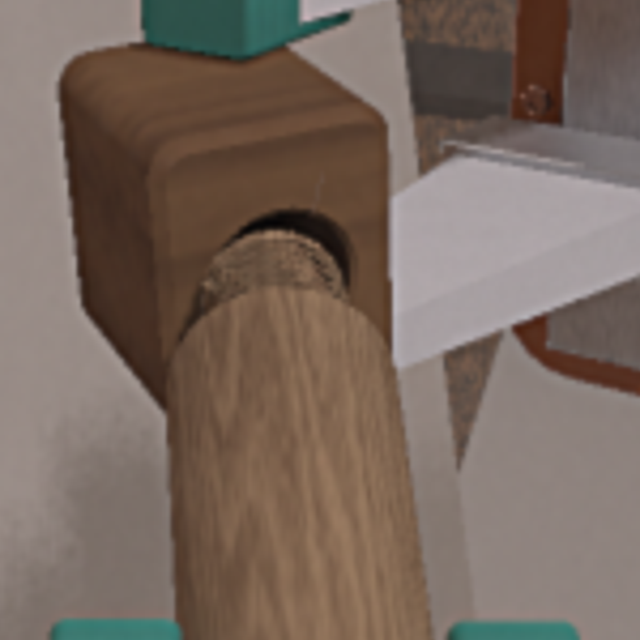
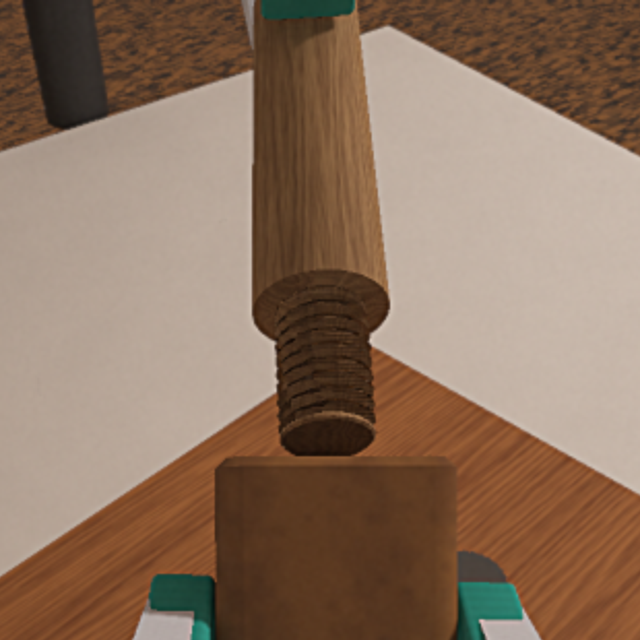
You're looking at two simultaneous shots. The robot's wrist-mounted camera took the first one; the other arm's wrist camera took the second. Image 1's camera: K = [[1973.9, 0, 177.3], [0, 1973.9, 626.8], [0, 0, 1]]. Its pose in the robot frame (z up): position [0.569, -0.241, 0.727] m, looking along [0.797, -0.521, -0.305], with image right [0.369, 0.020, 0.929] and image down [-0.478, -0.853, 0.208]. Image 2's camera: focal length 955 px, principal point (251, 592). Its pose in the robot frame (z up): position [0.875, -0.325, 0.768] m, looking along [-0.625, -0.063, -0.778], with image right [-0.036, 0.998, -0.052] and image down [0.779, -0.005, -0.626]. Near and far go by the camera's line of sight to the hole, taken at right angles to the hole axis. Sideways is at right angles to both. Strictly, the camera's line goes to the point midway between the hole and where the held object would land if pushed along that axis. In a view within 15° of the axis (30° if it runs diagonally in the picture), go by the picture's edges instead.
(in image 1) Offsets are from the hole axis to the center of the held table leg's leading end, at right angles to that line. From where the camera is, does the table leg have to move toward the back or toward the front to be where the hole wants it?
back
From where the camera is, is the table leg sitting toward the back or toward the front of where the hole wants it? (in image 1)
front
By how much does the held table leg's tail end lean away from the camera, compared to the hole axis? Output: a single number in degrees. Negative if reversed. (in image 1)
-12
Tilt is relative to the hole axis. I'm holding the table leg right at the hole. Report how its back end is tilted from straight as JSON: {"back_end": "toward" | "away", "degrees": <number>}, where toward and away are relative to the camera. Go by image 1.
{"back_end": "toward", "degrees": 12}
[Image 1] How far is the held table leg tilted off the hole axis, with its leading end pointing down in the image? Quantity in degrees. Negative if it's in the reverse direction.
-15
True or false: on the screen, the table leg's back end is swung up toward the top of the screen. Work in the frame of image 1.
False
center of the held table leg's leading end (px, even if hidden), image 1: (272, 296)
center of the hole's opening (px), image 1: (282, 288)
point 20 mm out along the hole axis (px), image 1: (355, 358)
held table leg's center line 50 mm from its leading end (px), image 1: (294, 533)
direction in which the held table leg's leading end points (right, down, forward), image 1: [0.00, -0.55, 0.83]
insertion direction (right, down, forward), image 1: [-0.33, -0.50, 0.80]
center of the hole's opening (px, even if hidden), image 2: (322, 464)
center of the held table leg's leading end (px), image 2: (327, 440)
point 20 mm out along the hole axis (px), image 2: (321, 335)
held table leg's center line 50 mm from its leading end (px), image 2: (313, 181)
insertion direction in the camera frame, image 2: [0.01, 1.00, 0.04]
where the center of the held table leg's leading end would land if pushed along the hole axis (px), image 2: (327, 466)
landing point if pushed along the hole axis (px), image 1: (259, 282)
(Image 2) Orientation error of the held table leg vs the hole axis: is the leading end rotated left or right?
right
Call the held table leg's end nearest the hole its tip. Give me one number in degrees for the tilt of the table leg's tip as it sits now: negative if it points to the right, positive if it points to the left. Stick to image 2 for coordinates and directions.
-3°
